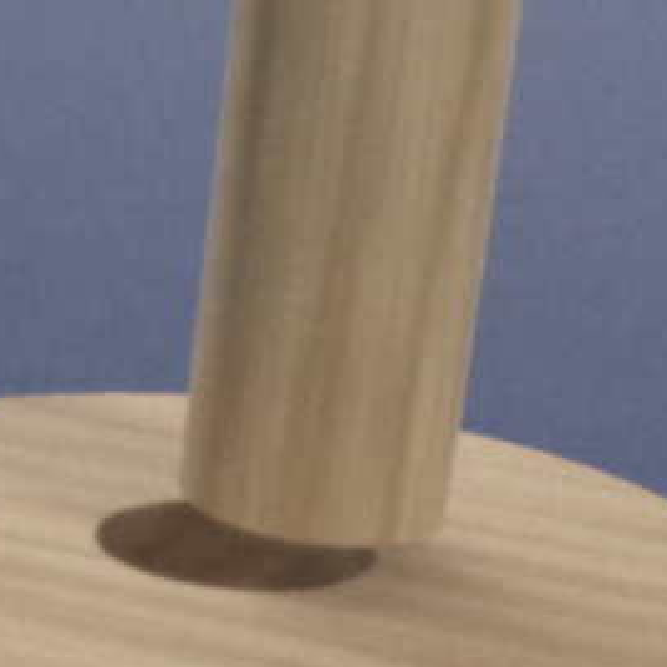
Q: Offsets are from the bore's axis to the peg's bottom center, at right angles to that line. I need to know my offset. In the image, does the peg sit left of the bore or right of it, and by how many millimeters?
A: Right of it, 3.9 mm

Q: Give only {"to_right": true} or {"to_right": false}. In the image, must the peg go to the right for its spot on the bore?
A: {"to_right": false}

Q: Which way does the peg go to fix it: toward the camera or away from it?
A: Away from the camera, 1.2 mm.

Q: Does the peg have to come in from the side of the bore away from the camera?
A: No

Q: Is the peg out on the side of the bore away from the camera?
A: No

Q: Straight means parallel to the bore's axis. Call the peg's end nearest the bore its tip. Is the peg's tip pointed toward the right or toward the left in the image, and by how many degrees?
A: Toward the left, 2.0°
